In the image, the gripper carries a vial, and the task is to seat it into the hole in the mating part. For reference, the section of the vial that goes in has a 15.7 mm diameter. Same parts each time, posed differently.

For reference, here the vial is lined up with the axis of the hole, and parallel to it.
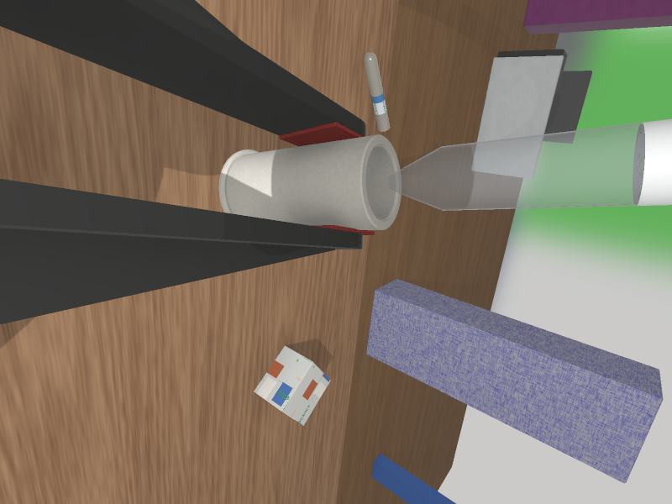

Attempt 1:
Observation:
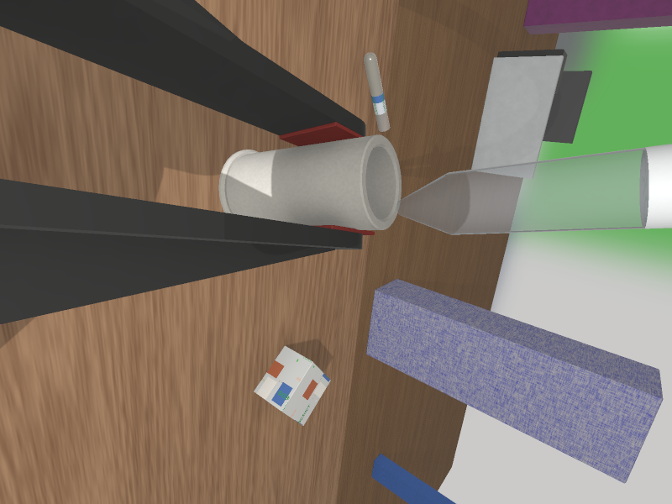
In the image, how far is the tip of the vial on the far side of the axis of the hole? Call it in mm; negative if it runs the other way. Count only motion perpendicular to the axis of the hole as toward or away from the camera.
2.5
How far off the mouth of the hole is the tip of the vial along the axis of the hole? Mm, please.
3.4 mm

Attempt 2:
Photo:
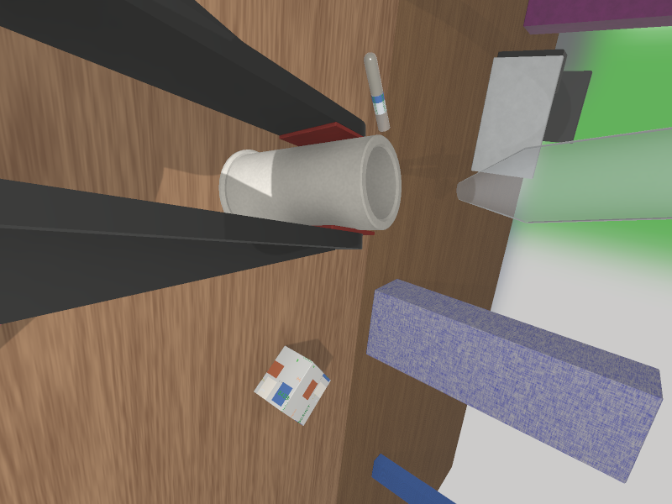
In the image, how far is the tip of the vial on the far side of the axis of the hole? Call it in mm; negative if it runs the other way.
-4.9
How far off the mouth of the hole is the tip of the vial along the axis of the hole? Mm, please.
21.4 mm
